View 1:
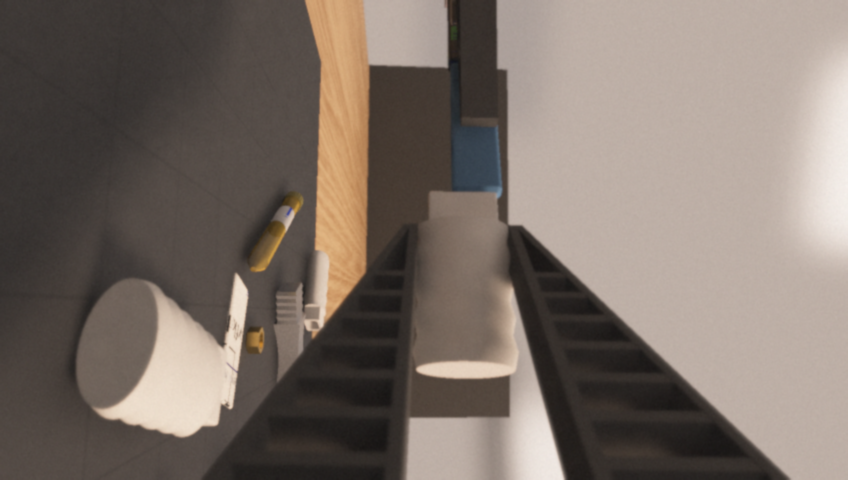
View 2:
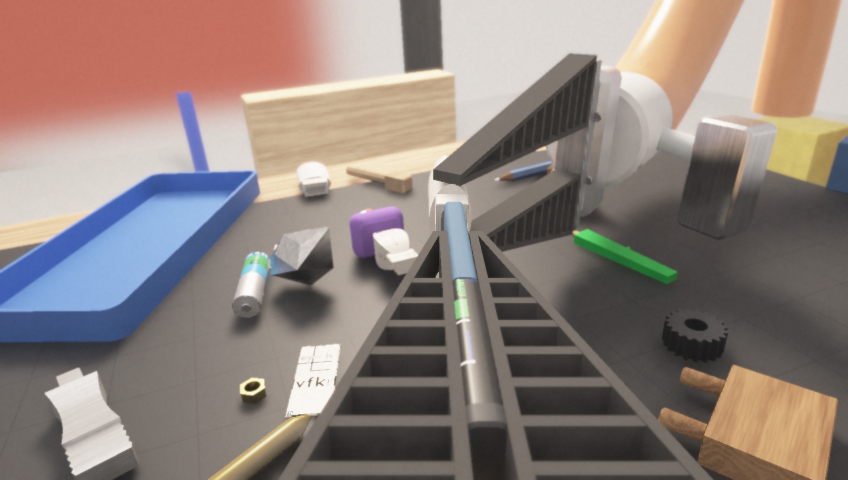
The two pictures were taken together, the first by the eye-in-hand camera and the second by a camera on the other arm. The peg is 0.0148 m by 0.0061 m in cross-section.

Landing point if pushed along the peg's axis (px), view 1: (461, 196)
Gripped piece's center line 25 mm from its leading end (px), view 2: (448, 205)
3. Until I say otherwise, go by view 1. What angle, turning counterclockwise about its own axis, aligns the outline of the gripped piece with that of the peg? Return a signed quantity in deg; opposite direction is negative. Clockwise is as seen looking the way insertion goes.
-0.8
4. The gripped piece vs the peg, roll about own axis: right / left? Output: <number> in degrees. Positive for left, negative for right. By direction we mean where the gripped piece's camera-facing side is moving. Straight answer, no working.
+0.8
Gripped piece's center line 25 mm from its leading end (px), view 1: (463, 277)
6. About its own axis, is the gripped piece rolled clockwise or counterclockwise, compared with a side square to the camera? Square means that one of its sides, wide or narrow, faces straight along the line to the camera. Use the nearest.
Clockwise
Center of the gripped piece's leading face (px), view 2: (451, 231)
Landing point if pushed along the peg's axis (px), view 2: (451, 233)
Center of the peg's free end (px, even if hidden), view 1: (476, 196)
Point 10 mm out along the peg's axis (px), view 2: (451, 210)
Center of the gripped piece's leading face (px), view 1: (461, 201)
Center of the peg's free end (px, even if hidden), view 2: (453, 220)
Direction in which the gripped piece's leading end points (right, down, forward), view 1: [0.01, -0.86, 0.51]
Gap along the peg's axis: 2.0 mm
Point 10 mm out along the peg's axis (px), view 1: (477, 224)
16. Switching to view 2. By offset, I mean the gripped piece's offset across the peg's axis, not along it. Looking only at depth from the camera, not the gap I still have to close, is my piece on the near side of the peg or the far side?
It's on the far side.
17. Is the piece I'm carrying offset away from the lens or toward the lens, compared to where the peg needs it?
It's offset away from the lens.
